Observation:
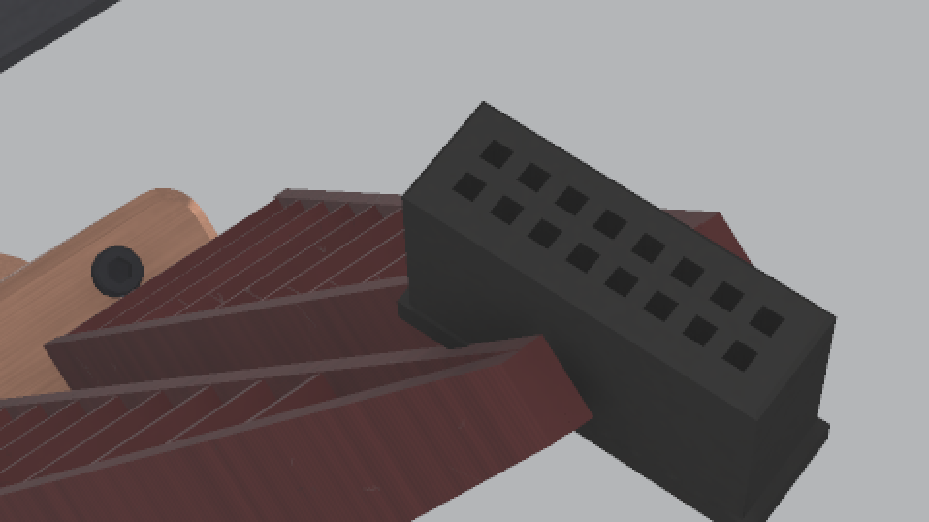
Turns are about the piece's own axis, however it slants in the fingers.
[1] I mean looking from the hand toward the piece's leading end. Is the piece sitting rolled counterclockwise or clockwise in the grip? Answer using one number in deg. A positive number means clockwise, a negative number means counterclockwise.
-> 13
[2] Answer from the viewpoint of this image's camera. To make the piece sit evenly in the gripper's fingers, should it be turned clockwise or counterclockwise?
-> Clockwise
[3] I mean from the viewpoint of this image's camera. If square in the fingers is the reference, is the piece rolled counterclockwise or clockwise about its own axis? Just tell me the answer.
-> Counterclockwise
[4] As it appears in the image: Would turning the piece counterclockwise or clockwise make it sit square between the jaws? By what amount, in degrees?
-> Clockwise, 13 degrees
